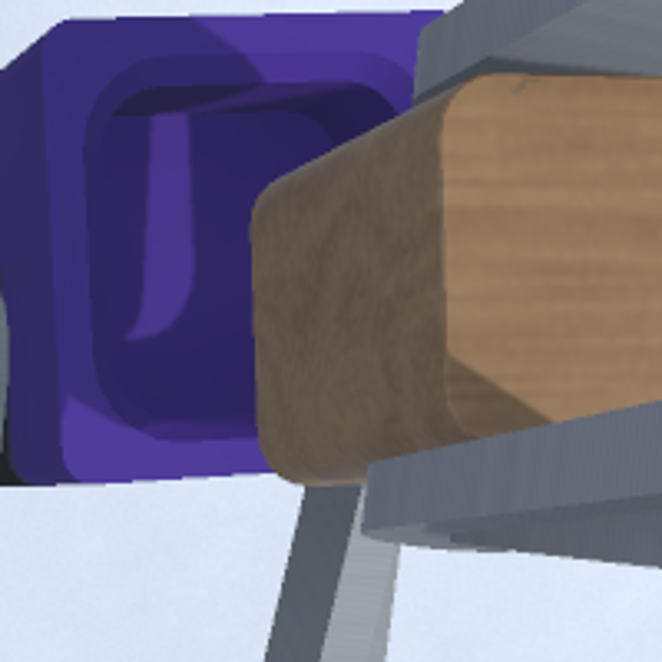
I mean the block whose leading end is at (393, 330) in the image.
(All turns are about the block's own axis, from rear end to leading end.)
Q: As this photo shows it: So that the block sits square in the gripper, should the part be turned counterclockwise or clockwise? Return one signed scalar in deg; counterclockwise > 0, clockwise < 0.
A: -9
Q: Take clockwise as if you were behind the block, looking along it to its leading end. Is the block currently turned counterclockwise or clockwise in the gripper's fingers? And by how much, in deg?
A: 9° counterclockwise
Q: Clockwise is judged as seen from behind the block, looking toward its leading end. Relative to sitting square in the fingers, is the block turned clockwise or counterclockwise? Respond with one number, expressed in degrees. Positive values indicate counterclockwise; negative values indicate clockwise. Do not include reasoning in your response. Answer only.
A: 9
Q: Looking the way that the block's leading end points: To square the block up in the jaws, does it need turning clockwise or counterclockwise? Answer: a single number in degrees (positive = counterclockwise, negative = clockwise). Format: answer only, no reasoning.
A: -9
